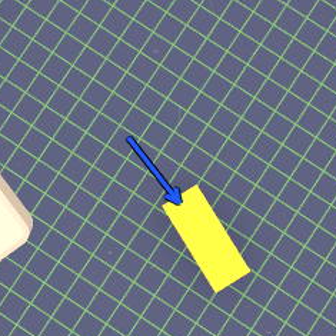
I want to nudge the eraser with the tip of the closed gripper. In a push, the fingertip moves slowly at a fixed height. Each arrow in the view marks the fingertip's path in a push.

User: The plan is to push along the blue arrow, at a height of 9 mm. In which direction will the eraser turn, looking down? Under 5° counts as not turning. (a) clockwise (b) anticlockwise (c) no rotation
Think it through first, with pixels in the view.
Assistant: The push goes from [129, 138] to [178, 201].
In the view, it goes mostly down.
The center of mass is at [205, 238].
The push's line passes through the center of mass.
Pushing down, through the center of mass, slides it with almost no turn.
Answer: c
